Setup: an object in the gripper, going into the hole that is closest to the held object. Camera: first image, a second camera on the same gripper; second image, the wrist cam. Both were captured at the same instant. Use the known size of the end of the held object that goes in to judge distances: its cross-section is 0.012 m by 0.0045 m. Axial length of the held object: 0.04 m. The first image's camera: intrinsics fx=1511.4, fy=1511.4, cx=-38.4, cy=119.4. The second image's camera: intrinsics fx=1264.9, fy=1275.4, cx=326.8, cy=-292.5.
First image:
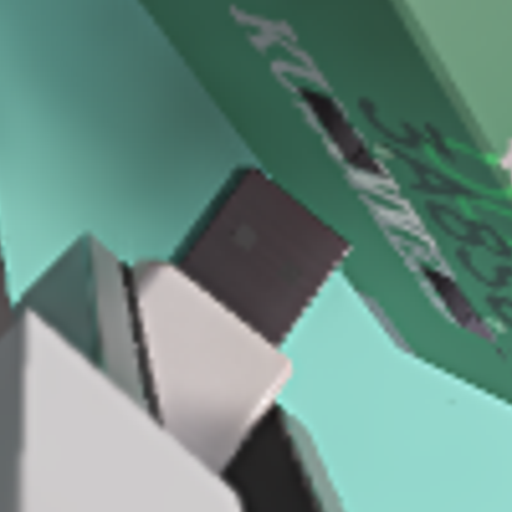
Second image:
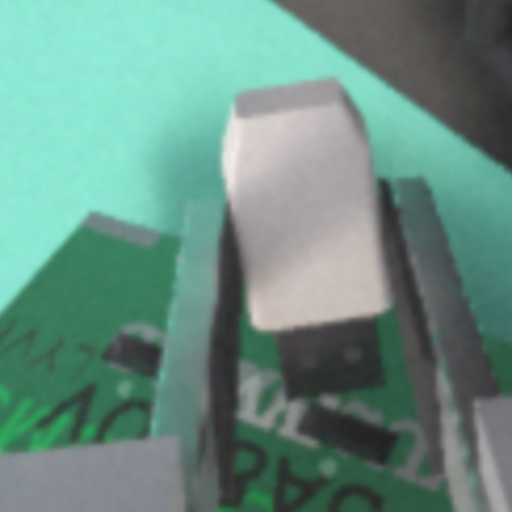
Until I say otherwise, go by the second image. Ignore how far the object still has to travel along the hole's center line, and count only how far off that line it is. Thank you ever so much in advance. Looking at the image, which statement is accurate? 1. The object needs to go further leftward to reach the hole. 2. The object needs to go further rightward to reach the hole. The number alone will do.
2
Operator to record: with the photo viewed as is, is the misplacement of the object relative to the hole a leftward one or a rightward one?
Leftward
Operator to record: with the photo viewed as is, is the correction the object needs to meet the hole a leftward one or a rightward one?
Rightward
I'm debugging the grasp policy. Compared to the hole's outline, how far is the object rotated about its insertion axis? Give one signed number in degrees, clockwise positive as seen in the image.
-31°
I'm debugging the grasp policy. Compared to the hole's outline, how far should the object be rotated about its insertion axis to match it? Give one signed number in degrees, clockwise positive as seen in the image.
31°
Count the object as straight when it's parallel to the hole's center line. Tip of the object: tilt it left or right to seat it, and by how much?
Left by 3°
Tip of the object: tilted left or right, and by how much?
Right by 3°
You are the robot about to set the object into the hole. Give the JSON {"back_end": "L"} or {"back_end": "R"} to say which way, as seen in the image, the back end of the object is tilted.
{"back_end": "L"}
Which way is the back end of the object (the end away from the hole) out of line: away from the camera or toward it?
Away from the camera
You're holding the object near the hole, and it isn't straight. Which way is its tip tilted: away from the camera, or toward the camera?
toward
